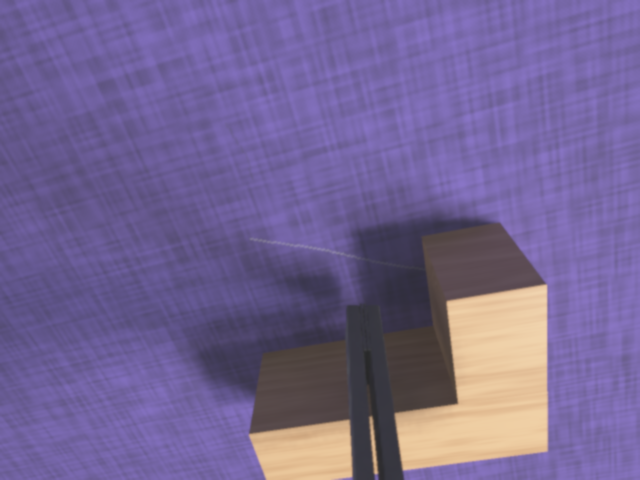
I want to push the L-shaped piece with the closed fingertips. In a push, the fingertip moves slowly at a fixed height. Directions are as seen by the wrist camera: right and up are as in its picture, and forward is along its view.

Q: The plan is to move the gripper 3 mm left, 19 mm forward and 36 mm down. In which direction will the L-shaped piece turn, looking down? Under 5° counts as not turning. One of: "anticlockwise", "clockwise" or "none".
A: anticlockwise

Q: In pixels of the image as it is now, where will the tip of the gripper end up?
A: (348, 423)

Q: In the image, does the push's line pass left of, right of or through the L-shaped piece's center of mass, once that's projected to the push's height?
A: Left of it
